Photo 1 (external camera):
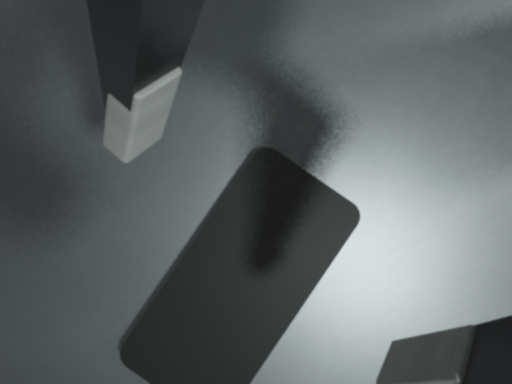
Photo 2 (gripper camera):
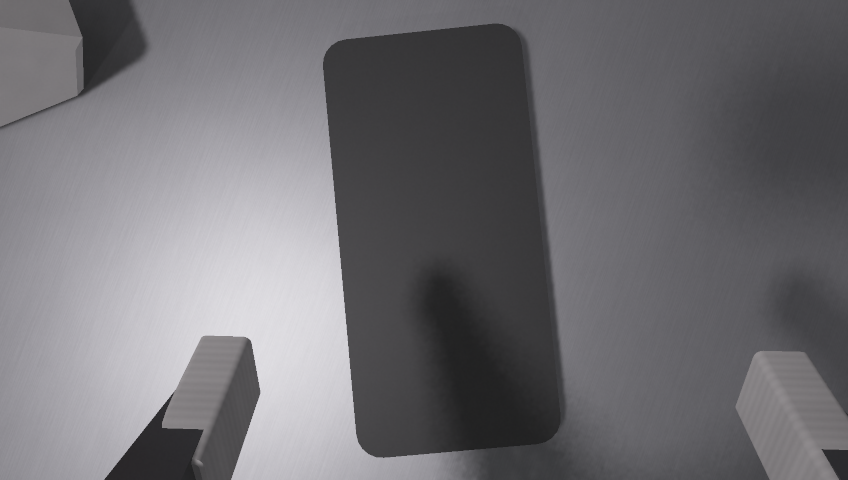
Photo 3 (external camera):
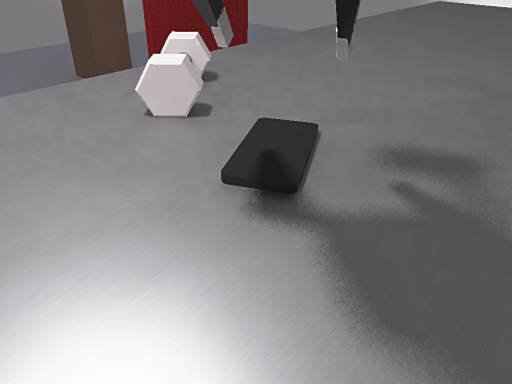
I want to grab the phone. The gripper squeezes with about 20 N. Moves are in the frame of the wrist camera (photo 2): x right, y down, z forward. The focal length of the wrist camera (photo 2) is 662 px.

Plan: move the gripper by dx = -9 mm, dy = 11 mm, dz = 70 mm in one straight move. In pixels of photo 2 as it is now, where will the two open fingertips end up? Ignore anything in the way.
[287, 357] and [594, 366]

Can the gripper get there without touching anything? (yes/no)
yes

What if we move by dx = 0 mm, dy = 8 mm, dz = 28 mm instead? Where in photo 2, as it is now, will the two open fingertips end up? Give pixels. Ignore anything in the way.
[288, 378] and [682, 390]

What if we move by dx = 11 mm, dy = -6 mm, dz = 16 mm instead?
[326, 321] and [756, 333]

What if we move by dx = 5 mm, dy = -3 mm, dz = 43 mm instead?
[319, 323] and [679, 333]

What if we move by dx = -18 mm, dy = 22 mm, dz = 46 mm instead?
[231, 417] and [583, 428]

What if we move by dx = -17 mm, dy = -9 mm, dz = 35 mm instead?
[221, 298] and [596, 308]
